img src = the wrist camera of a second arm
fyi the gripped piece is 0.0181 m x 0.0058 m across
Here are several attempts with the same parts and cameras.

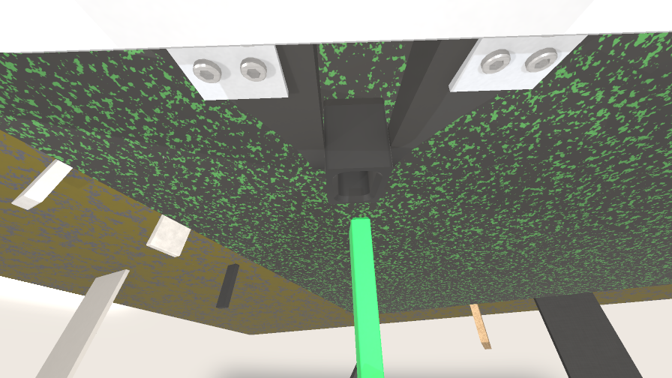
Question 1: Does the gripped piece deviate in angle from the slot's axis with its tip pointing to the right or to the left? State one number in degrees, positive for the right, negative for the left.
0
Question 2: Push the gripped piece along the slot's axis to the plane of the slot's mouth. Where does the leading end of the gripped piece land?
[355, 188]

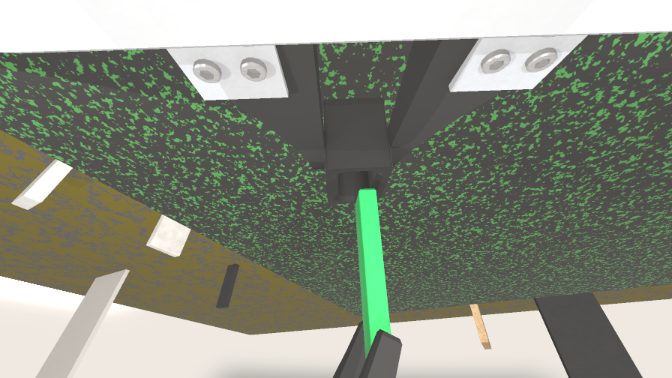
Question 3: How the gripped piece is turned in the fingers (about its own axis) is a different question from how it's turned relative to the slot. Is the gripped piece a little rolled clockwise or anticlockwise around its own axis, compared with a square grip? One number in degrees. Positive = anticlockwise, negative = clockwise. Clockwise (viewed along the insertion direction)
+7
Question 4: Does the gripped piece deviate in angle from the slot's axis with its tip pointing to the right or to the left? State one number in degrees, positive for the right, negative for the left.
0
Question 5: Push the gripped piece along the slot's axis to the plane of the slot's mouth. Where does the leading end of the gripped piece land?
[363, 191]

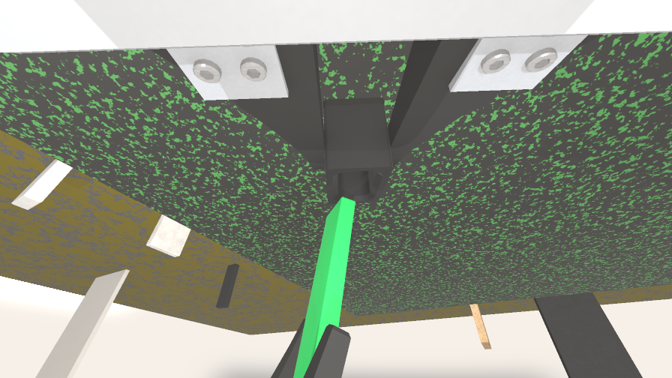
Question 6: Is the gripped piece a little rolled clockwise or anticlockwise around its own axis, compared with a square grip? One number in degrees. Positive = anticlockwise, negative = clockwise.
+1
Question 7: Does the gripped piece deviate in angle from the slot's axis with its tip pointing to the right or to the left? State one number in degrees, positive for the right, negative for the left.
+10
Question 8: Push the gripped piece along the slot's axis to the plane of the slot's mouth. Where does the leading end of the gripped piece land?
[340, 202]

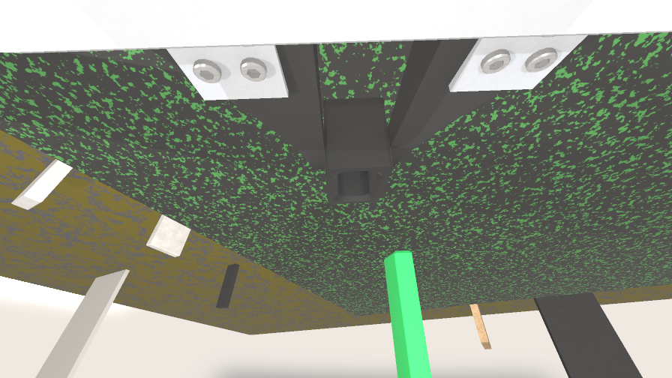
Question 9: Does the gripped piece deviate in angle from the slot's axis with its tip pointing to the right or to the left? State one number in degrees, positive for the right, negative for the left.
-1
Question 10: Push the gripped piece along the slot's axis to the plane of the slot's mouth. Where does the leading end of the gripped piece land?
[388, 194]
